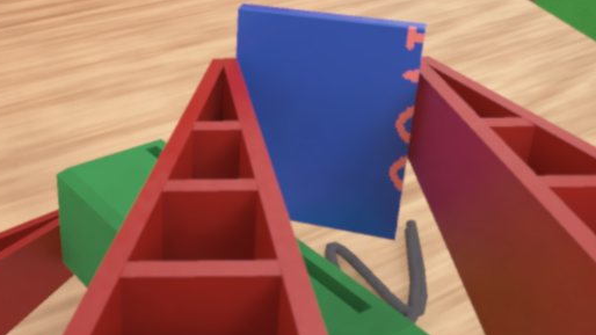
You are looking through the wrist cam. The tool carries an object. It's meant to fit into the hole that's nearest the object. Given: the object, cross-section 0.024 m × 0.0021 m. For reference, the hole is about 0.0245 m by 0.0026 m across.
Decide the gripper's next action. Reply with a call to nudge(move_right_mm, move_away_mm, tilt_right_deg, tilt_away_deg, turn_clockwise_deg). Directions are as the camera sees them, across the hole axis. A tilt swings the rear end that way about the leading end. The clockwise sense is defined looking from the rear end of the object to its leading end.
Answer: nudge(0.0, 0.1, 0, 0, 37)

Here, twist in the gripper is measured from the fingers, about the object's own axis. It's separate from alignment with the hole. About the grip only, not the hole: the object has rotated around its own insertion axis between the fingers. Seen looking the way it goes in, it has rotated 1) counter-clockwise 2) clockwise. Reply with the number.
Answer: 2

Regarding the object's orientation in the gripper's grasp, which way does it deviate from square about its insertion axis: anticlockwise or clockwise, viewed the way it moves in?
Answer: Clockwise
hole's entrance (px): [307, 266]
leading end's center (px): [311, 221]
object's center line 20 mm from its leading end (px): [322, 98]
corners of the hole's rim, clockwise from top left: [250, 229], [262, 225], [372, 307], [359, 313]
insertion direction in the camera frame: [0.02, 0.89, 0.46]
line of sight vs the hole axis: 54°
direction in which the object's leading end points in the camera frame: [0.02, 0.89, 0.46]
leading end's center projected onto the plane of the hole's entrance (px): [307, 266]
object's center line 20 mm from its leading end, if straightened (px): [322, 98]
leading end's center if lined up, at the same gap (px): [311, 221]
